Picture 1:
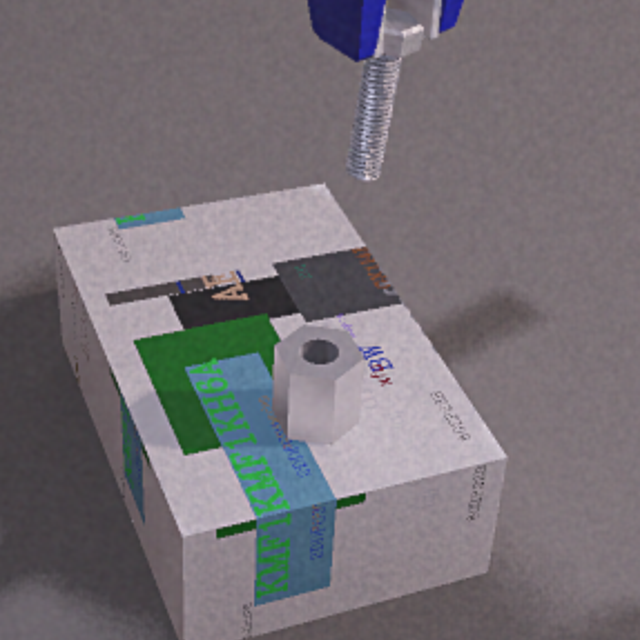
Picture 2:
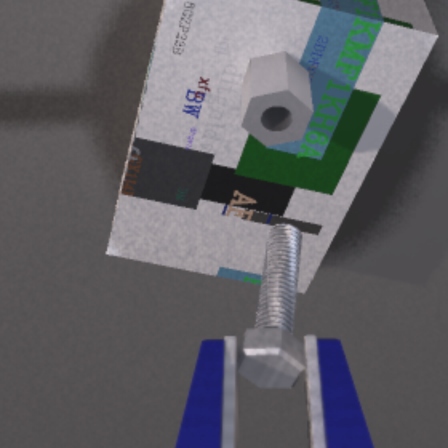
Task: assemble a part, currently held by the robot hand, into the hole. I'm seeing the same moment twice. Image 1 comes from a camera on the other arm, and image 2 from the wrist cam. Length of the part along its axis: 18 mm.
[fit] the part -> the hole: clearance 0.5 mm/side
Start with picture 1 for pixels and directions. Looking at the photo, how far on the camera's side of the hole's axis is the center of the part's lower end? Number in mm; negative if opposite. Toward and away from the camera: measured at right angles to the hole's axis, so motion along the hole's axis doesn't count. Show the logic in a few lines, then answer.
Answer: Picture 1: tip at (362, 172), hole at (319, 351)
Picture 2: tip at (285, 234), hole at (276, 119)
Let g be the gap along the axis, d the offset away from picture 1's camera, and s the offset to the right in picture 1
s ≈ 3.6 mm
In picture 1 it looks 20.0 mm out along the axis: 0.77 g + 0.64 d - 0.01 s = 20.0
In picture 2 it looks 0.3 mm across the axis (right is positive): -0.69 d - 0.73 s = 0.3
Solving: g = 29.5 mm, d = -4.2 mm
So: +4.2
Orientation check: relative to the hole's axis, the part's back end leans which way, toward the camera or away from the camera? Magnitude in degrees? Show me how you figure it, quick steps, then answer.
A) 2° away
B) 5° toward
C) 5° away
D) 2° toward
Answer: If it were straight, the part would be seen about 57° from end-on
It's seen about 62° from end-on
Its back end leans 62 - 57 = 5° away from the camera, so its tip points toward the camera
So: C
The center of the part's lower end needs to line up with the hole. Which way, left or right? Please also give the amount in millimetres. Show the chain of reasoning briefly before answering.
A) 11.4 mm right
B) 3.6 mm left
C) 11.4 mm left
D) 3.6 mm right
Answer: Tip at (362, 172), hole at (319, 351)
Gap along the axis ≈ 29.6 mm
Pushed straight in, it lands at (347, 375)
Its miss has a component of 29.1 px right
Scale that way ≈ 8.12 px/mm
Offset = 29.1 / 8.12 = 3.6 mm
So: B
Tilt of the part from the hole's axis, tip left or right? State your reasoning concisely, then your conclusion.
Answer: Tip at (362, 172)
10 mm back along its center line: (377, 90)
If it were straight, that would be at (368, 93)
The difference has a component of 9.1 px right
At about 9.45 px/mm, that's 9.1 / 9.45 = 1.0 mm
Its back end leans asin(1.0 / 10) = 6° that way, so its tip points left
So: Left
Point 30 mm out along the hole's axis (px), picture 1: (331, 146)
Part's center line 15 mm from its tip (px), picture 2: (272, 343)
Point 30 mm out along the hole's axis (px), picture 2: (284, 269)
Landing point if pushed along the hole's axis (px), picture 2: (277, 89)
